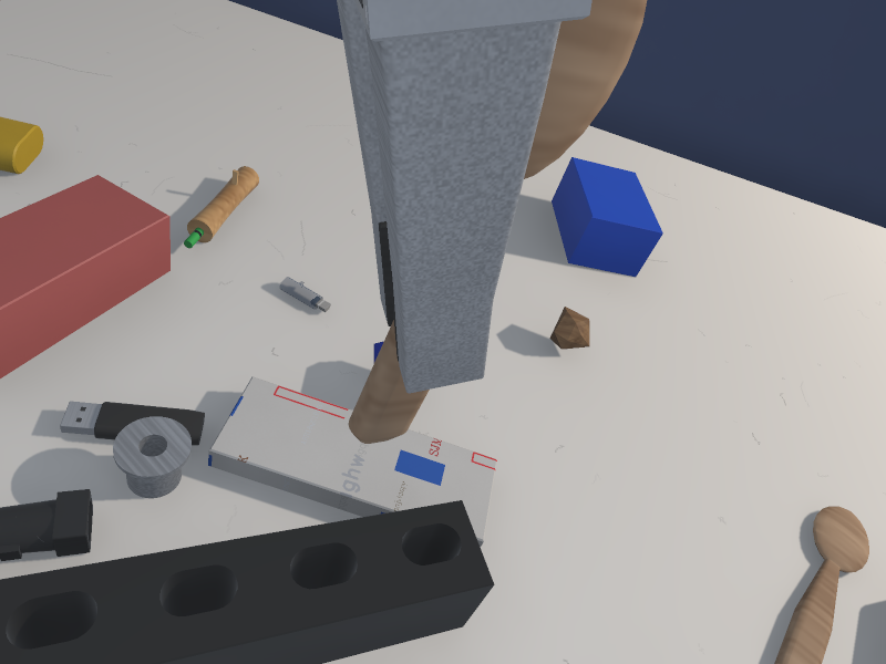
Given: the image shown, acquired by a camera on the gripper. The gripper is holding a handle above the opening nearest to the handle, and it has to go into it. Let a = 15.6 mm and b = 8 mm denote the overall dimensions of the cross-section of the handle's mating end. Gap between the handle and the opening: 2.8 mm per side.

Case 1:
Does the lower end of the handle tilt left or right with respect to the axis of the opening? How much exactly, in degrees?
5° left
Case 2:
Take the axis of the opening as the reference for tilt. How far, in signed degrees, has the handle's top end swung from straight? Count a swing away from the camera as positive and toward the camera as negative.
+4°
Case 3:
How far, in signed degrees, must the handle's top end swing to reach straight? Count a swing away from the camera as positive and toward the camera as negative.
-4°
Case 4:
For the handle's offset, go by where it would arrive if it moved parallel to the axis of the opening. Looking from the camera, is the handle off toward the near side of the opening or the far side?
Far side
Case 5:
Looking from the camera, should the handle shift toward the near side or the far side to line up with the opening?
Near side
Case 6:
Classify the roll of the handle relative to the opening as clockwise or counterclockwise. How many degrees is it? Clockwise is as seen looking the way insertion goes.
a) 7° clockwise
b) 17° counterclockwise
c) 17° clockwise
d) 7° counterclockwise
d
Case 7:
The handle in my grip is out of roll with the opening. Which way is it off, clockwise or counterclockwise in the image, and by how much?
Counterclockwise, by 7°.
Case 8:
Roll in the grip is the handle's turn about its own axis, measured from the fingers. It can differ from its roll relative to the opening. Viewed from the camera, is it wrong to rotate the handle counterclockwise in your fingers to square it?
Yes
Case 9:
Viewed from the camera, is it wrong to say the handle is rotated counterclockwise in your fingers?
No
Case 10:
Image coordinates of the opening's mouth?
[324, 565]
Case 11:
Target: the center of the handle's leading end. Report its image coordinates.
[374, 434]
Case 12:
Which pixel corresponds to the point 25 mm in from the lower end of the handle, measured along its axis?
[408, 365]
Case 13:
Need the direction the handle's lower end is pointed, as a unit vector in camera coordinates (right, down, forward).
[-0.36, 0.70, 0.61]
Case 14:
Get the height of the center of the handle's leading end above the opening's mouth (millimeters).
69.5
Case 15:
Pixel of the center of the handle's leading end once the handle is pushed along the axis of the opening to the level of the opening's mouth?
[330, 564]
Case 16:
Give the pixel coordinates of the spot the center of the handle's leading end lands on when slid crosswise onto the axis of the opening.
[366, 435]
